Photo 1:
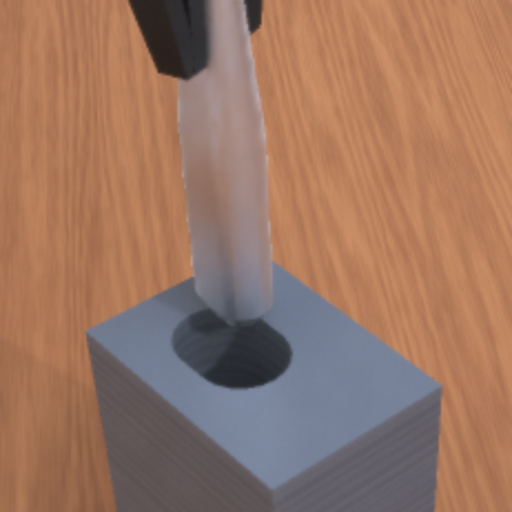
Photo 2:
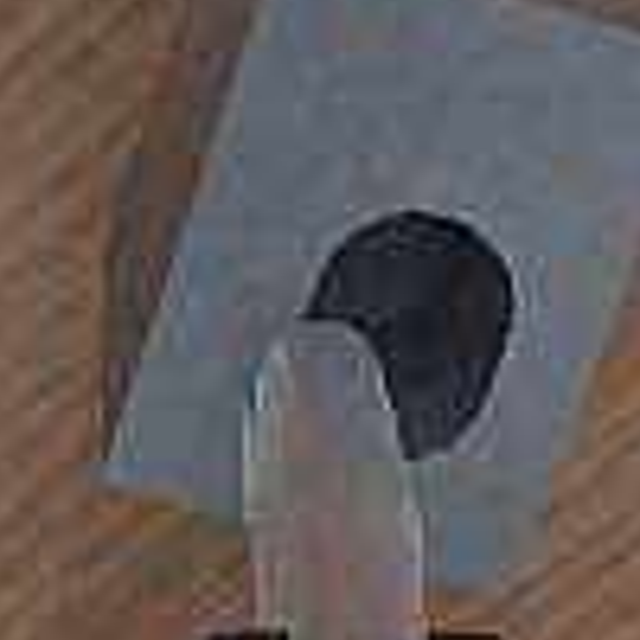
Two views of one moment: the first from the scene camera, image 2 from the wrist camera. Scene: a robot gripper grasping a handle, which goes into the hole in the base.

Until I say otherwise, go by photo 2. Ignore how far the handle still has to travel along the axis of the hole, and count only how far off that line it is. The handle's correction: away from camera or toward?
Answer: Toward the camera.

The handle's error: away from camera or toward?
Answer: Away from the camera.

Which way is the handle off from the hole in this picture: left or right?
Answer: left

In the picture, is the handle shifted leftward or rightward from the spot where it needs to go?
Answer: It's shifted leftward.

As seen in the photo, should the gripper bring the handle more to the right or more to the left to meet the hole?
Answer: It should bring it more to the right.
